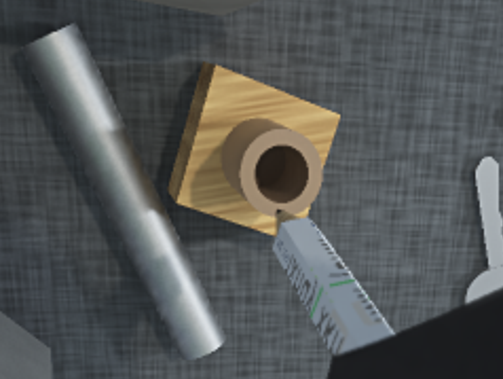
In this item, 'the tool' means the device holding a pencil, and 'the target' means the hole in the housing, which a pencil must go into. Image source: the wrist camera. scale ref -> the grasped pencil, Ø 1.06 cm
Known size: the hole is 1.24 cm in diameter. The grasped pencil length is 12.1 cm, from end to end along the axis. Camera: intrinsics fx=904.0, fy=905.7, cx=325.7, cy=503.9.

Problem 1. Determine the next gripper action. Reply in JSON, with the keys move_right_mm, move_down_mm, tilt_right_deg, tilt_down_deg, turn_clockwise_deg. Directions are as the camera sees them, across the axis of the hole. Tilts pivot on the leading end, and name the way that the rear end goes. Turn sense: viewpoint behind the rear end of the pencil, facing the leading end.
{"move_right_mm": 3.0, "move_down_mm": -6.2, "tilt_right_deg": 2, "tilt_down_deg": -5, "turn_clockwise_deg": 0}
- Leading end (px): (278, 211)
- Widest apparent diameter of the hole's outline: 59 px
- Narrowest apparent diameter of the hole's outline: 54 px
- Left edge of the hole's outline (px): (254, 175)
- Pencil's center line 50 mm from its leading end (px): (331, 293)
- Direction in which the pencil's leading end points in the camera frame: [-0.22, -0.54, 0.81]
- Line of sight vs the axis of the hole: 15 deg
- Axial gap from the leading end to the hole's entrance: 9 mm
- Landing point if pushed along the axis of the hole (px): (269, 204)
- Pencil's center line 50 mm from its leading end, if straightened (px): (343, 266)
